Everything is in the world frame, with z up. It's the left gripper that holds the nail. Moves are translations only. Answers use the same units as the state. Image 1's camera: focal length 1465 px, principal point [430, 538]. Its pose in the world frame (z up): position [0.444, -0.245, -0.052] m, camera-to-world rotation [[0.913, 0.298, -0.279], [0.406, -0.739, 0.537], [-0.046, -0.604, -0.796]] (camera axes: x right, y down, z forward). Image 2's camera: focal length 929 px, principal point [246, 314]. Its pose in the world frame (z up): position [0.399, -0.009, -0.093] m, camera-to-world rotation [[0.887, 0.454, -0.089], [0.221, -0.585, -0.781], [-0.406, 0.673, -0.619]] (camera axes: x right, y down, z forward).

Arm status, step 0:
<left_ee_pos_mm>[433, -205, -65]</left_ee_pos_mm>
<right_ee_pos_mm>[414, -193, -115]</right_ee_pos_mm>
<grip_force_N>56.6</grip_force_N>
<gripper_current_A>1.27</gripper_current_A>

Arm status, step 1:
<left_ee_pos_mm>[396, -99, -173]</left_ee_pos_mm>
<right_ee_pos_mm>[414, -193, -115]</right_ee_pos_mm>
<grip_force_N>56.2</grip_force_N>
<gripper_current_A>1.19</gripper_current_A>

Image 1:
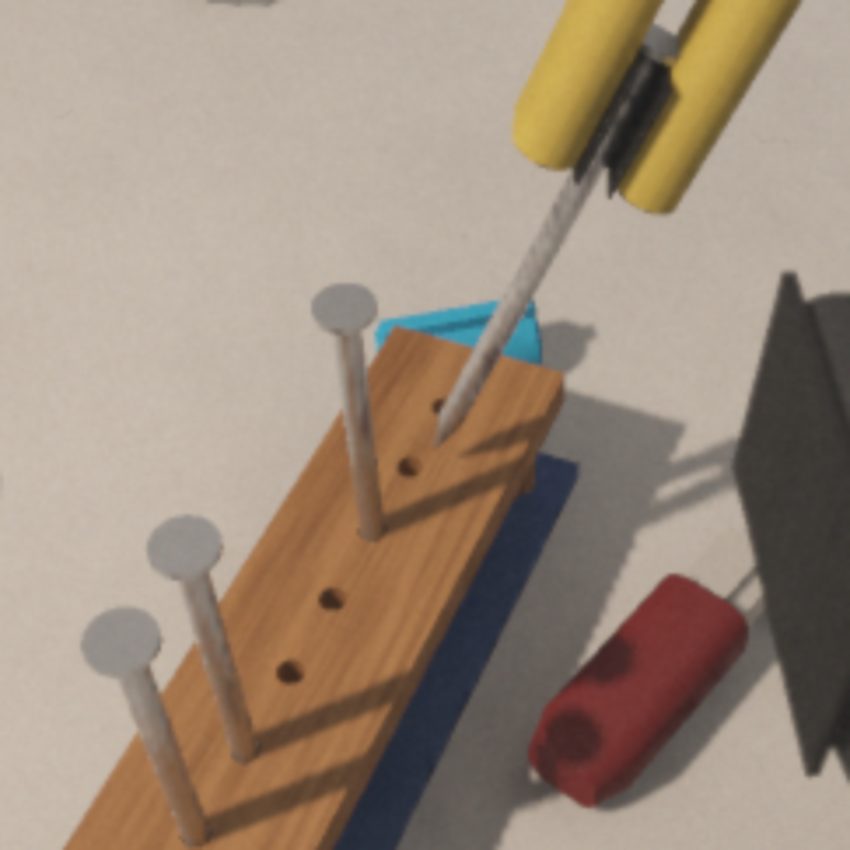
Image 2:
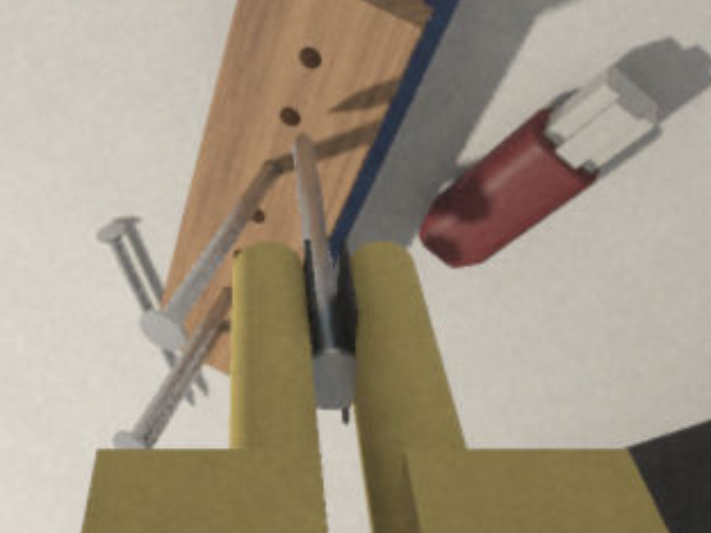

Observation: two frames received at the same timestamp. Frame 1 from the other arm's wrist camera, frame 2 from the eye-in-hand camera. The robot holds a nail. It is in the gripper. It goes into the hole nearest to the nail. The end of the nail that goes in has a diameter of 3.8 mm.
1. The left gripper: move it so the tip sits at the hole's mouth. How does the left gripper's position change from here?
[-4, -2, -4]
